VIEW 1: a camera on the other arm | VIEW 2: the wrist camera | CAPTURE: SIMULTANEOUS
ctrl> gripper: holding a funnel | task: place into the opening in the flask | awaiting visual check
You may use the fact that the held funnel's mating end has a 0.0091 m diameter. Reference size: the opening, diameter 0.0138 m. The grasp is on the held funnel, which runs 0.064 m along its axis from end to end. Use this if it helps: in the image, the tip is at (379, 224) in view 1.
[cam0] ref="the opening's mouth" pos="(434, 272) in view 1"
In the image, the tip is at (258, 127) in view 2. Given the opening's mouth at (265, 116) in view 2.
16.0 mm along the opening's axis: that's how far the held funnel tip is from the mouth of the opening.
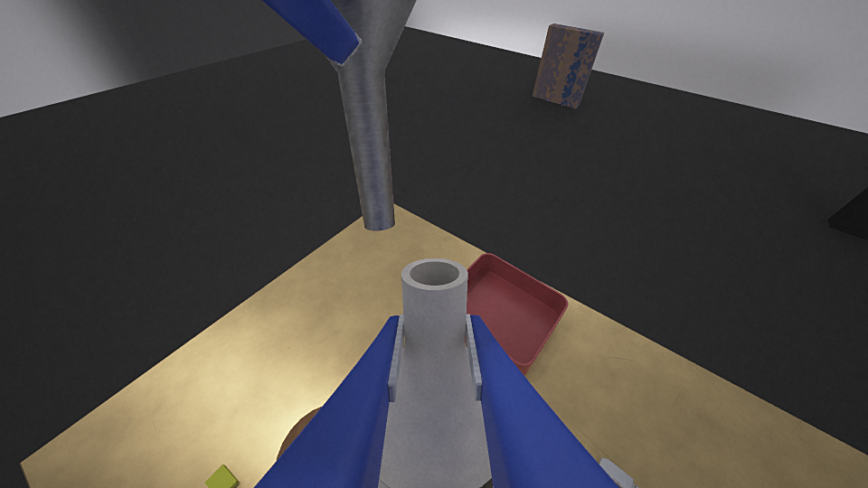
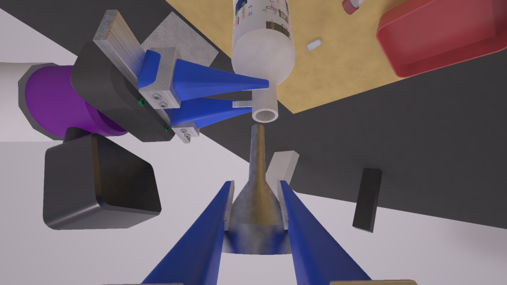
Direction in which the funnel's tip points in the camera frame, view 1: [0.04, 0.91, 0.42]
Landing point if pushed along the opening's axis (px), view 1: (384, 282)
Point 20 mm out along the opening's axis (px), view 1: (434, 202)
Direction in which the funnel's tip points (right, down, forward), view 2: [0.02, -0.89, 0.45]
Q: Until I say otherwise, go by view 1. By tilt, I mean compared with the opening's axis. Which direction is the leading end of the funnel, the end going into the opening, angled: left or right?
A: right
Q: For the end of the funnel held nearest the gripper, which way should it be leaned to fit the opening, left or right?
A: right
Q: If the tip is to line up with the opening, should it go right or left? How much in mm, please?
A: Right, 13.5 mm
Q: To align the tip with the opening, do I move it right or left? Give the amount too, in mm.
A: Right, 13.5 mm
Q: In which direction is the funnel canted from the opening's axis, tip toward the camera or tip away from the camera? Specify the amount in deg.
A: Away, 2 degrees
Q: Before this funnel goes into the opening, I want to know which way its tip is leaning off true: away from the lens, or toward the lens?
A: Away from the lens
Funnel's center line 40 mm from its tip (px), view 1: (355, 27)
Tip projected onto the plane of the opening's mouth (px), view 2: (257, 105)
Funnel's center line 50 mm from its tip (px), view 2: (256, 216)
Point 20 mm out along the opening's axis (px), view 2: (266, 142)
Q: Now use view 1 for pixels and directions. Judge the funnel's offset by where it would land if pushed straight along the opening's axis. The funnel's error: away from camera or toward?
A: Toward the camera.
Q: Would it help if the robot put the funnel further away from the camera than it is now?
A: Yes
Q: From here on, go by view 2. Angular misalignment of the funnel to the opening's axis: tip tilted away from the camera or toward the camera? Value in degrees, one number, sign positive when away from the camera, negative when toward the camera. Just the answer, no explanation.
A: 2
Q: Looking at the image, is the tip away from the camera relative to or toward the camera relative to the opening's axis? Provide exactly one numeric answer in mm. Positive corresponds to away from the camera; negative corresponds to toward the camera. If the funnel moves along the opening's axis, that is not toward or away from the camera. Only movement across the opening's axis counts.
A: -13.3
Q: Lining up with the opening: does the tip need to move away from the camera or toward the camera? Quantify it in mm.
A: Away, 13.3 mm
